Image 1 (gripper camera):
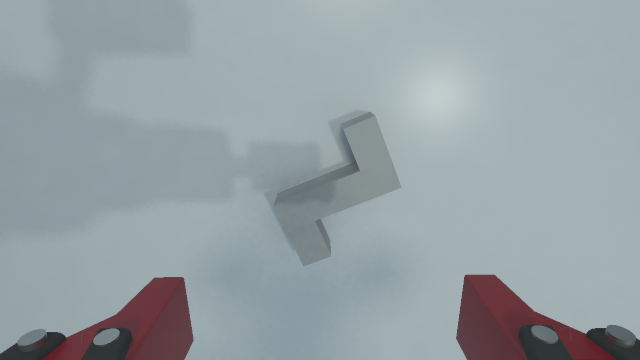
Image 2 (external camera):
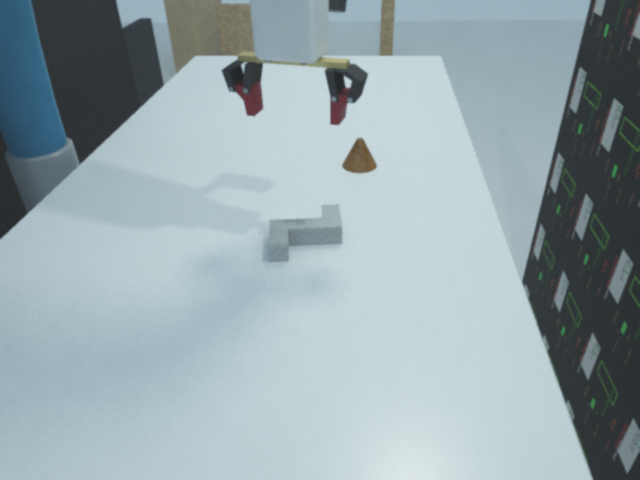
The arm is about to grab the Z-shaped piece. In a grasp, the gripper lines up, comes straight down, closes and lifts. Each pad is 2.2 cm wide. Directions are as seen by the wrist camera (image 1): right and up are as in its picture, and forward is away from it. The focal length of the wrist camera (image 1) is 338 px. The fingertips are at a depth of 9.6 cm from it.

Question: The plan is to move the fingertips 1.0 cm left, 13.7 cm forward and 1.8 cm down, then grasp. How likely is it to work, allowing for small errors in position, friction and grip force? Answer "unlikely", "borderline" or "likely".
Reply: borderline
